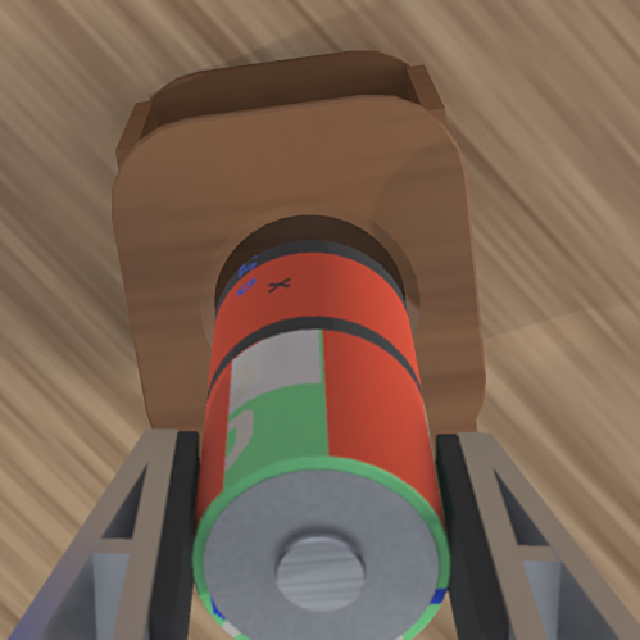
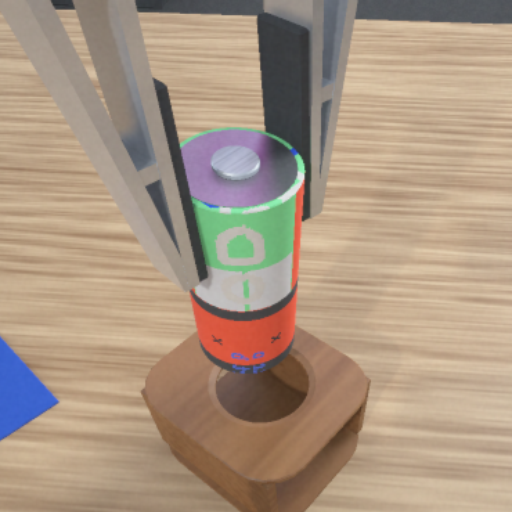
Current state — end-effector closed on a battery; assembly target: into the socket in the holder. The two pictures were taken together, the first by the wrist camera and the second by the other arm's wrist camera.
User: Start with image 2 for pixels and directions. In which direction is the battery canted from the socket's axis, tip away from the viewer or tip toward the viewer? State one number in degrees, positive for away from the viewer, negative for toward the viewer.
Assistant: 4.3

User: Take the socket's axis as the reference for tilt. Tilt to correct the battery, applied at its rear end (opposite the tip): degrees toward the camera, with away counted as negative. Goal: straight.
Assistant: -4.3°

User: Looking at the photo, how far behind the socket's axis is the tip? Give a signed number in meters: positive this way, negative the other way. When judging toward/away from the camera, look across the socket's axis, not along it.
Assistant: 0.004

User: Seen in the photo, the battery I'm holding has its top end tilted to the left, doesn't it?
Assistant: No

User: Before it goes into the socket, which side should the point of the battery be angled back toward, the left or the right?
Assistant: It should be angled back toward the right.
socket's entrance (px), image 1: (309, 307)
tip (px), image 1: (311, 326)
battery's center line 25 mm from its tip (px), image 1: (315, 429)
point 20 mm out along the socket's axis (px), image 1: (312, 365)
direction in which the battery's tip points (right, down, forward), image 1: [0.08, -0.38, 0.92]
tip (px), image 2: (247, 335)
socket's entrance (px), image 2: (262, 381)
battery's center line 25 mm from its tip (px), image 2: (242, 266)
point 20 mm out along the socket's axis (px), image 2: (256, 336)
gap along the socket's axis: 0.017 m
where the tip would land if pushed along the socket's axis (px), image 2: (252, 373)
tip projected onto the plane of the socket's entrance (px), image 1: (308, 279)
